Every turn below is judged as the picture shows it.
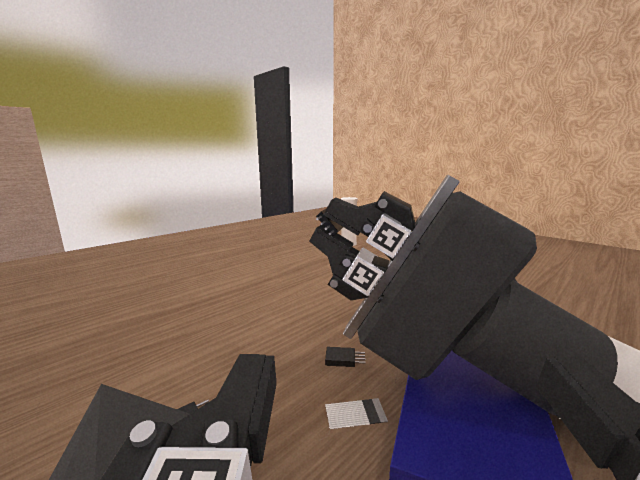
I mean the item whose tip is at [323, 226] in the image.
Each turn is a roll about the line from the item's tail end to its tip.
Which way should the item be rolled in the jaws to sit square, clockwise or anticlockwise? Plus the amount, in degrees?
19° anticlockwise
